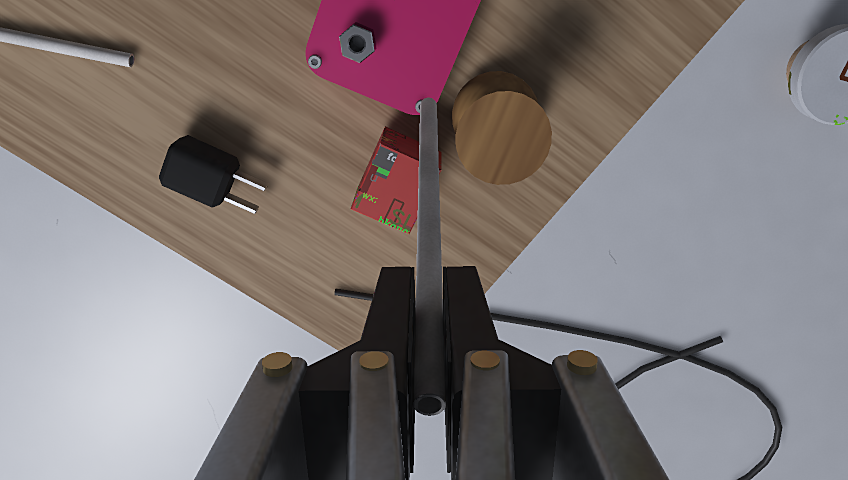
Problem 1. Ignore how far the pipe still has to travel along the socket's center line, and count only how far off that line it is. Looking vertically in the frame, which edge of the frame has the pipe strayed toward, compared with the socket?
The bottom edge
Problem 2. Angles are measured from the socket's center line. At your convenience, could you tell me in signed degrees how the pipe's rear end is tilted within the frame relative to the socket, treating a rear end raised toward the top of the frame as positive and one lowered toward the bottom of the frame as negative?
-10.1°
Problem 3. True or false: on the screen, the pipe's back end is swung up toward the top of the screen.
False
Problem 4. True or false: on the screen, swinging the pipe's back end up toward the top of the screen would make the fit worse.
False
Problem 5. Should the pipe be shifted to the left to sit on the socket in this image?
Yes
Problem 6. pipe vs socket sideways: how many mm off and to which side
29.5 mm, right
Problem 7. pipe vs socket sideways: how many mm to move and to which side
29.5 mm, left
